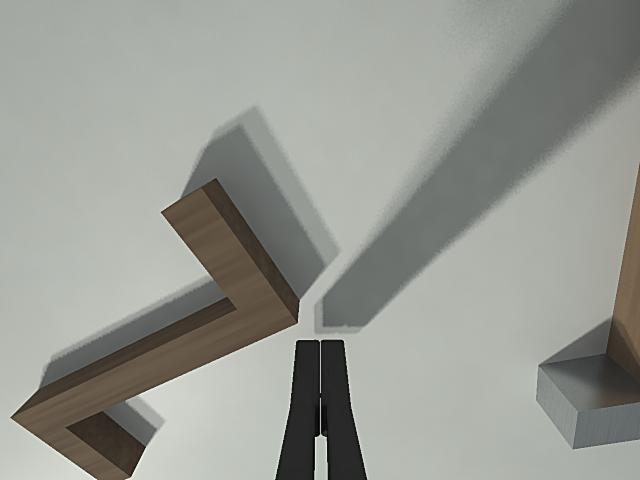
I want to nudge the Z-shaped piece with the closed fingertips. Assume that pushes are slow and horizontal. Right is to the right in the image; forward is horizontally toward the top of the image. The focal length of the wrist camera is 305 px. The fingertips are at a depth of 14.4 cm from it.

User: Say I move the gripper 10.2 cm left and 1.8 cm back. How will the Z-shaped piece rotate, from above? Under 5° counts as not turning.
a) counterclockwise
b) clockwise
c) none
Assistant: c

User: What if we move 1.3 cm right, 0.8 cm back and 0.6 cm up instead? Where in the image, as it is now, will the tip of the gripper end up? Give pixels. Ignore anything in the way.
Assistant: (348, 375)

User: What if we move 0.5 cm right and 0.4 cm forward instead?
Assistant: (330, 348)
